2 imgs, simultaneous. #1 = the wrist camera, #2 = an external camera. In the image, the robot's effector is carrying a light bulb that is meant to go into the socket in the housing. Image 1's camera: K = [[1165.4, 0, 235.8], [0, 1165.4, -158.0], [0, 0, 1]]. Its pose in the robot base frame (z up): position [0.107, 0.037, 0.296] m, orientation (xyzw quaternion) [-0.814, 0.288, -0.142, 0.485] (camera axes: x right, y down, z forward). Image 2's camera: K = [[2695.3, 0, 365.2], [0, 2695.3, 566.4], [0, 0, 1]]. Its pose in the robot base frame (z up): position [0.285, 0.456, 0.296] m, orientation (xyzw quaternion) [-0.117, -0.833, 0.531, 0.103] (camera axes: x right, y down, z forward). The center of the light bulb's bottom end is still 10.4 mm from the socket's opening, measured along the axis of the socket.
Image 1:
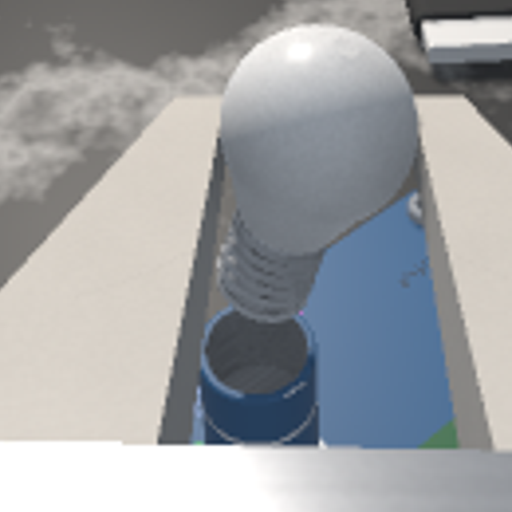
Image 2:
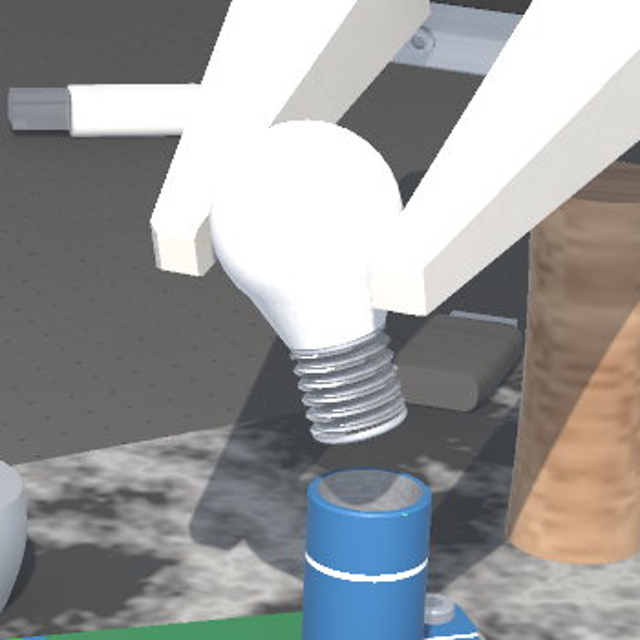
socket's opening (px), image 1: (256, 347)
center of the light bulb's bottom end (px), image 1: (260, 284)
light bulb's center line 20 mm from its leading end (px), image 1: (298, 181)
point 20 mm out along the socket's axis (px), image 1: (250, 251)
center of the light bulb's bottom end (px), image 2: (360, 425)
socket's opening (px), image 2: (370, 490)
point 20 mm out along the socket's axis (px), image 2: (377, 355)
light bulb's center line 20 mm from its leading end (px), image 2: (324, 289)
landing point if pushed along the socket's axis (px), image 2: (356, 495)
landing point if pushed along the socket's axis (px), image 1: (263, 332)
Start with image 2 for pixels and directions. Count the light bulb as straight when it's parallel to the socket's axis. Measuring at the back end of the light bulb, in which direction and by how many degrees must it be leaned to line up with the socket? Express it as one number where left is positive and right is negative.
-17°
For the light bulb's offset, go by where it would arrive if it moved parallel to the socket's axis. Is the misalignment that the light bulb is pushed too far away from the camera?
No
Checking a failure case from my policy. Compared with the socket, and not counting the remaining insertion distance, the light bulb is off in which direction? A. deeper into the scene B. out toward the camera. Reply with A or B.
B
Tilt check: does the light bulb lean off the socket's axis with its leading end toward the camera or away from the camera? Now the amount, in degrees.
3 degrees toward
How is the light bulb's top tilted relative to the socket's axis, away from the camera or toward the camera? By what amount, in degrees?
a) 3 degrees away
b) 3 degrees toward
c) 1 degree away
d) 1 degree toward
a
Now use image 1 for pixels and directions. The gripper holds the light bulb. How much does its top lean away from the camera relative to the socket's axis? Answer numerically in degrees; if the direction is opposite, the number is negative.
+2
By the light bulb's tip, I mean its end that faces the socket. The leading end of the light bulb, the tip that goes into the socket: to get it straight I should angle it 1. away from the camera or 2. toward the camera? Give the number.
1
